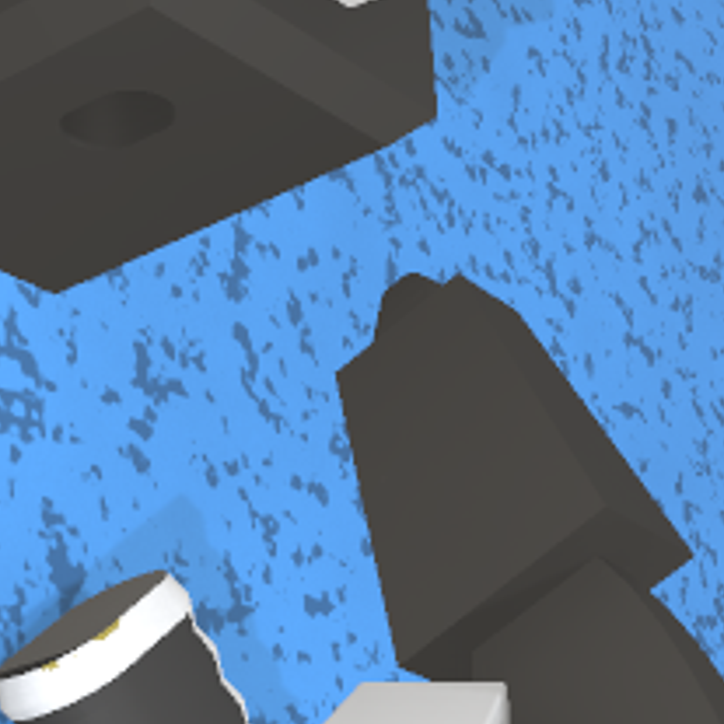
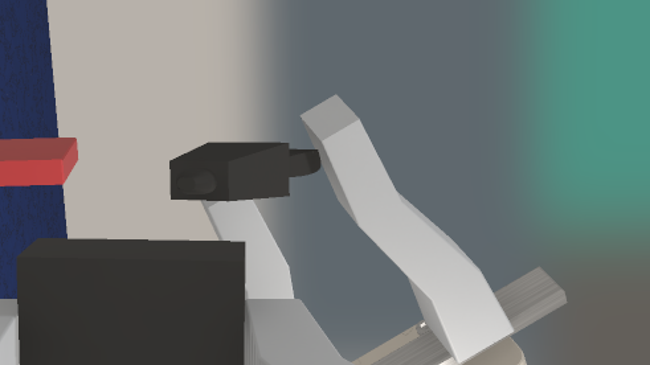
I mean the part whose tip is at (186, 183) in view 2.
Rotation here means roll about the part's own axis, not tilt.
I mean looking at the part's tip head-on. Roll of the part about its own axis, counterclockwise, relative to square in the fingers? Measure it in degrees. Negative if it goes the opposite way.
-32
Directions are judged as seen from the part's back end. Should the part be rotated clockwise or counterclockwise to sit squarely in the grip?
Clockwise
